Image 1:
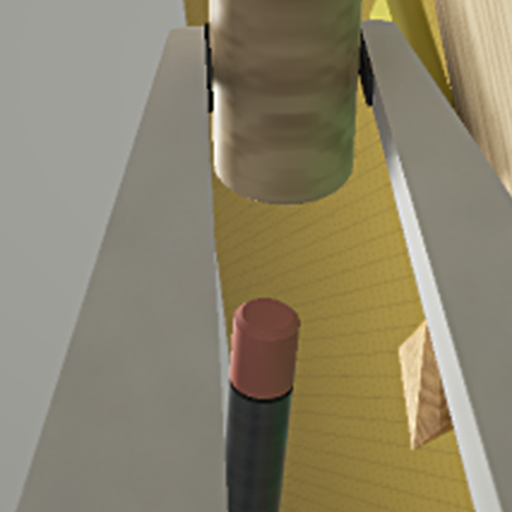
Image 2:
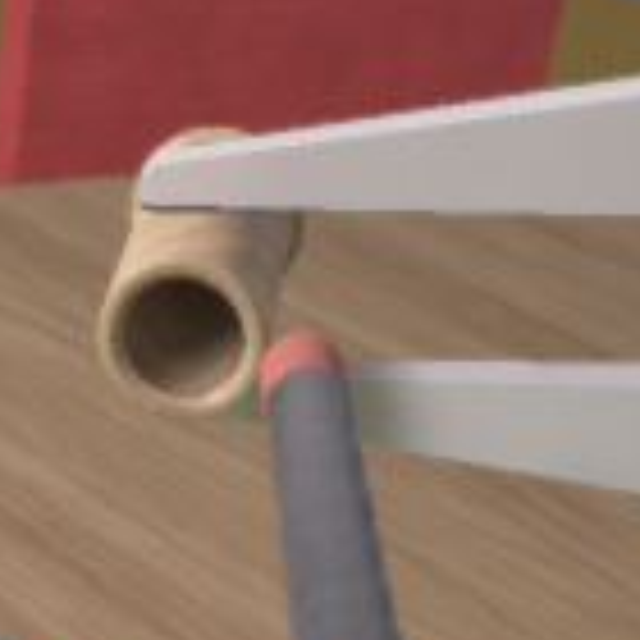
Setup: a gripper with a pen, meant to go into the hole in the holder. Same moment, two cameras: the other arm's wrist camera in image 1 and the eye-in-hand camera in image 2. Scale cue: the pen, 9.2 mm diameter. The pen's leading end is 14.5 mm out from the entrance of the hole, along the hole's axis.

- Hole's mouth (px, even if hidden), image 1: (283, 163)
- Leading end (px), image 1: (267, 313)
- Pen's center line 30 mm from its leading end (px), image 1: (252, 477)
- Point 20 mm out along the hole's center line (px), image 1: (282, 268)
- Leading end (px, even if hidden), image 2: (302, 370)
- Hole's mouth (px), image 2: (182, 342)
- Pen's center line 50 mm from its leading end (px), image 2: (332, 560)
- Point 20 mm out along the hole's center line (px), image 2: (161, 417)
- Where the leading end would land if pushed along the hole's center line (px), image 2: (311, 317)
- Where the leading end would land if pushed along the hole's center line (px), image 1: (267, 232)
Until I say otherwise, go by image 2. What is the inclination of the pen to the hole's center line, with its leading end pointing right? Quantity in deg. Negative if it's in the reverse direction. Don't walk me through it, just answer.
-6
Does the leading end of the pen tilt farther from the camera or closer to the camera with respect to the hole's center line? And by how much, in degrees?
Farther, 6 degrees
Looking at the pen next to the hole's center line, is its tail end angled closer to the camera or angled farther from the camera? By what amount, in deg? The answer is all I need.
Closer, 6 degrees
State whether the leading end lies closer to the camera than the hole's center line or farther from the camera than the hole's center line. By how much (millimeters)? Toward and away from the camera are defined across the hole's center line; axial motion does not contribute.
Closer, 6.8 mm
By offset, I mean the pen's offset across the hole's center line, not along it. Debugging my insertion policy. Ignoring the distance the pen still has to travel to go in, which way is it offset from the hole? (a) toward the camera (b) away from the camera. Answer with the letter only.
a
